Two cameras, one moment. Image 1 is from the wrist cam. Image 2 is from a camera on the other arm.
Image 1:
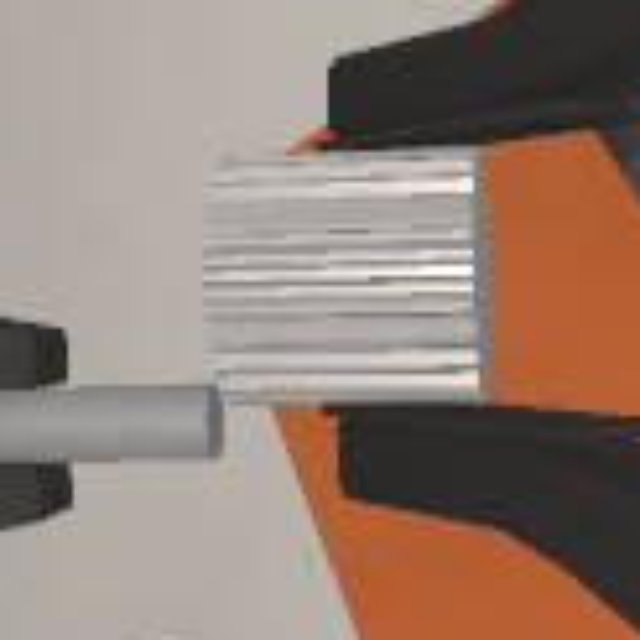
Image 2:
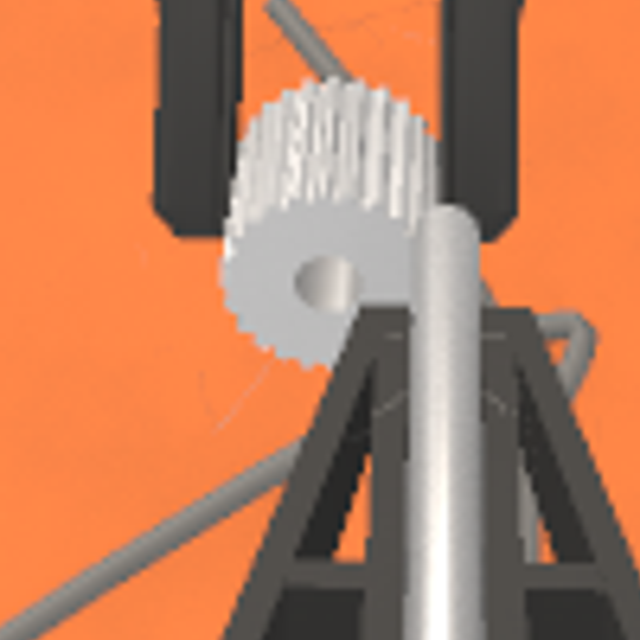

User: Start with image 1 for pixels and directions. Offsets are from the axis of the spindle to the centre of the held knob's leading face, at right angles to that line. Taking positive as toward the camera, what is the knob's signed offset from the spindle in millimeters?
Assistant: -4.9 mm

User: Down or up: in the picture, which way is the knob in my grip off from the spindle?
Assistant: up
